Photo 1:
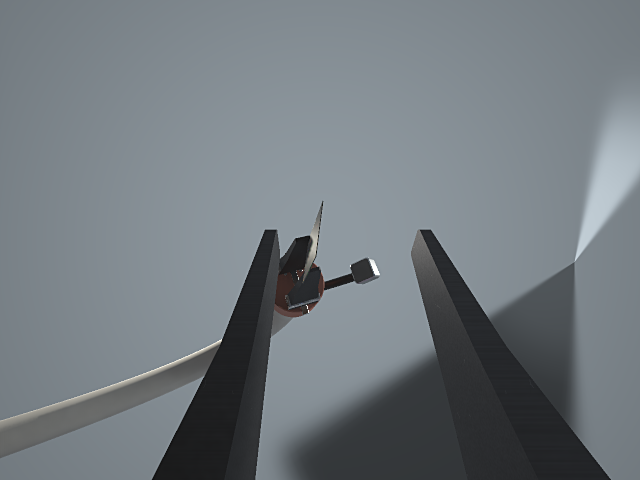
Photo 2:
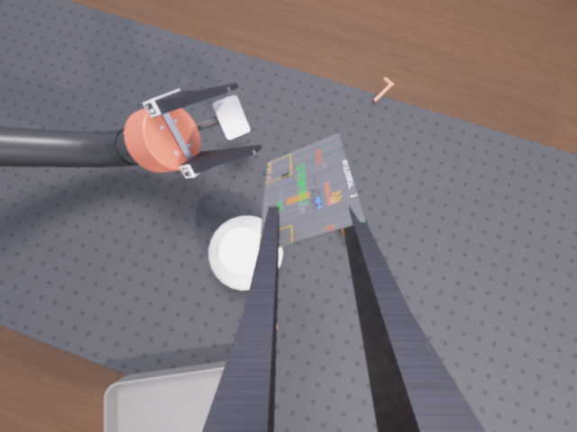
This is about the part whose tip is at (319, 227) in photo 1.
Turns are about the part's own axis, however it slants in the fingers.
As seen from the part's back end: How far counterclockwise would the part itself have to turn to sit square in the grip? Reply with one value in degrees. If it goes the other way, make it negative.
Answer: -25
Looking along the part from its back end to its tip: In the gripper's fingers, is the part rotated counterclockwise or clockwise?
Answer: Counterclockwise
